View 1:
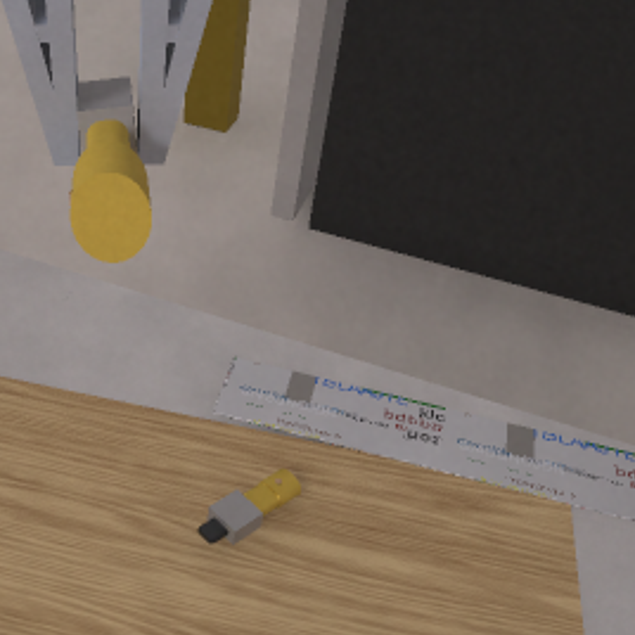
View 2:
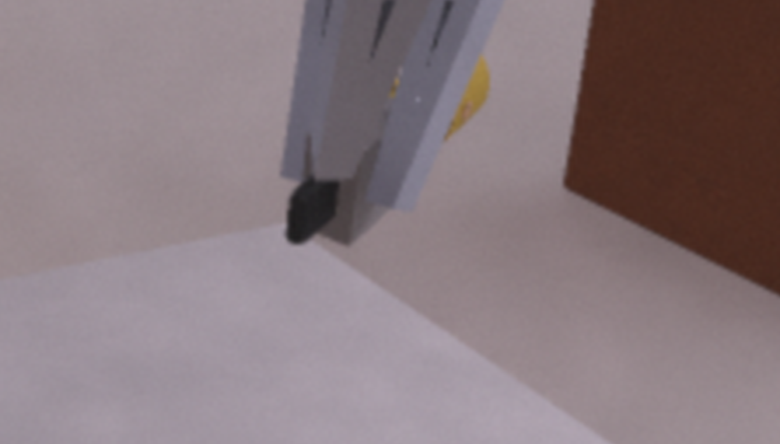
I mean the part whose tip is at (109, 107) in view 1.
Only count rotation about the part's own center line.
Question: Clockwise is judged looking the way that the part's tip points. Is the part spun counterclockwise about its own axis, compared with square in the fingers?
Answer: Yes

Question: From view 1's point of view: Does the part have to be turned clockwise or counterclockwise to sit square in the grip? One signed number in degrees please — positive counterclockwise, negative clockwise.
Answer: -6

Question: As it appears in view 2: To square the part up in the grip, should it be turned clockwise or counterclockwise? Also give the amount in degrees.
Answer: 6 degrees counterclockwise
